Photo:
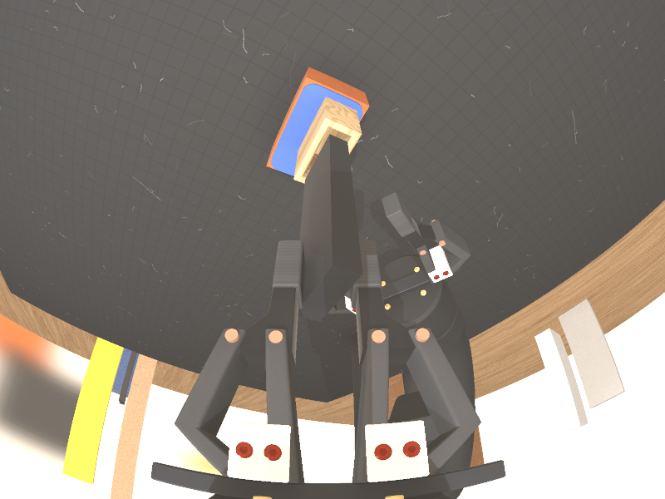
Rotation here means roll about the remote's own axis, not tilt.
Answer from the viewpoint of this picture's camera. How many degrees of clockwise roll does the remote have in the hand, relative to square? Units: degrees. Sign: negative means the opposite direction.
+25.6
